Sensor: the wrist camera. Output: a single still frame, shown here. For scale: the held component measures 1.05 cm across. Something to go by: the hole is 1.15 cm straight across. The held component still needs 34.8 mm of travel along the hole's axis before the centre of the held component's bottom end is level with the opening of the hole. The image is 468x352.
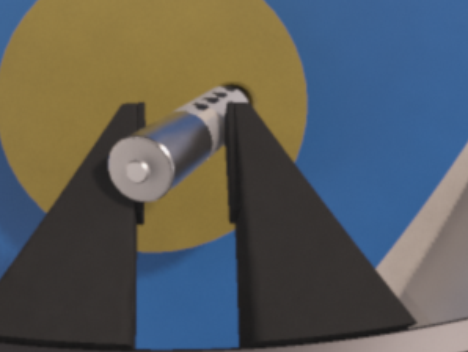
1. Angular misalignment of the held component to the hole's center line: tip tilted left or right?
right
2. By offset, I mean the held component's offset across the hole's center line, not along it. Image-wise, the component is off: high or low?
High
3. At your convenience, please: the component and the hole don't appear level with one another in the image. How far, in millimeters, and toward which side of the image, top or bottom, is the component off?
Toward the top, 6.1 mm
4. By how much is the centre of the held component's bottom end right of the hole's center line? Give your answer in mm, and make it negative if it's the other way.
-4.9
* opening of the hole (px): (232, 106)
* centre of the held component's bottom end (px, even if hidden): (225, 110)
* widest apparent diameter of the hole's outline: 45 px
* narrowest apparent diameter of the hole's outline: 42 px
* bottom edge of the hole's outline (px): (231, 127)
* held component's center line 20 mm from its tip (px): (193, 132)
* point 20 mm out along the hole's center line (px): (241, 122)
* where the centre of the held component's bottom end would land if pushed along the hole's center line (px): (212, 84)
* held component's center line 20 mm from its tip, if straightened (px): (236, 132)
